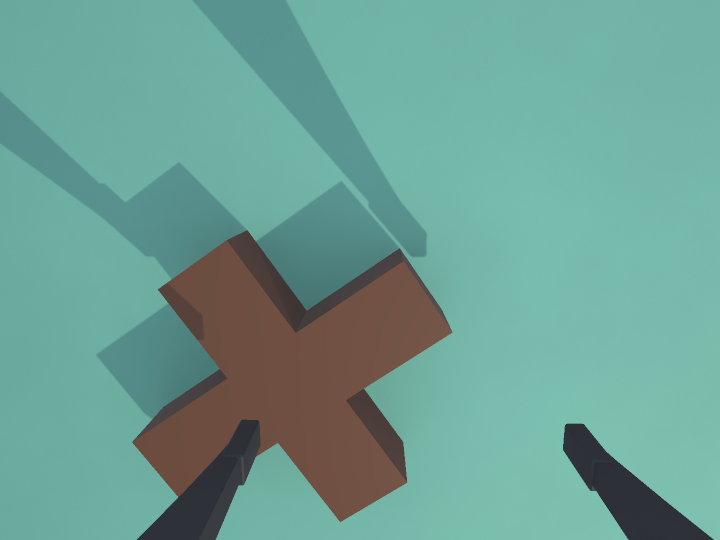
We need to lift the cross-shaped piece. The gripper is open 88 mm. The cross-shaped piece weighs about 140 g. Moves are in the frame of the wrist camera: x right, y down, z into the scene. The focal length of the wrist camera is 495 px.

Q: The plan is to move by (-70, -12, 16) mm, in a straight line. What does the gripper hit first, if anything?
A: Nothing

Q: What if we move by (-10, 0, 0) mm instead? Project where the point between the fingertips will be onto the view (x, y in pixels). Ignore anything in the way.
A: (375, 434)

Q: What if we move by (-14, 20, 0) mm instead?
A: (362, 501)
